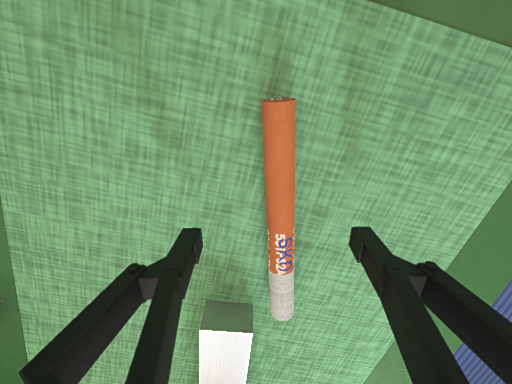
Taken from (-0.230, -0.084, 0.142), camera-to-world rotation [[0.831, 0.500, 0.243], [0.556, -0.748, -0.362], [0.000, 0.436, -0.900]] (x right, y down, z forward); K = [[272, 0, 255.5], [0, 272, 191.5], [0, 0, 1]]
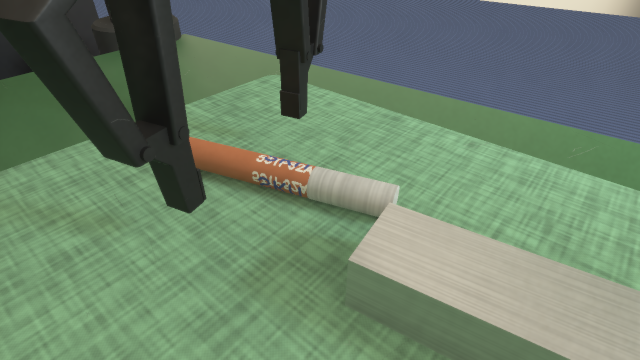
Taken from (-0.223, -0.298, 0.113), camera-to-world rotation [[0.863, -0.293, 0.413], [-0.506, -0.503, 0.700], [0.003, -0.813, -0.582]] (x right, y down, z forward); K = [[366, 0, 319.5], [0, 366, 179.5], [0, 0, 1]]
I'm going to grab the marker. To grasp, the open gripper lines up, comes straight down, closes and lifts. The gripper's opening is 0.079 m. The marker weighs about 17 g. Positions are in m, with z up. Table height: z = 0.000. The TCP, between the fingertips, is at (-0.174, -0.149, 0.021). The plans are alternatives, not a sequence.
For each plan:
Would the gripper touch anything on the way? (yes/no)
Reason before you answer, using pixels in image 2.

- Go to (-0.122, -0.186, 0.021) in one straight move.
Path of the gripper's tip: (250, 150) to (384, 157)
Height above the table: 0.021 m to 0.021 m
Nothing is in the way.
Answer: no

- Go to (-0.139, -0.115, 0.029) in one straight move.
Path of the gripper's tip: (250, 150) to (284, 95)
Height above the table: 0.021 m to 0.029 m
Nothing is in the way.
Answer: no
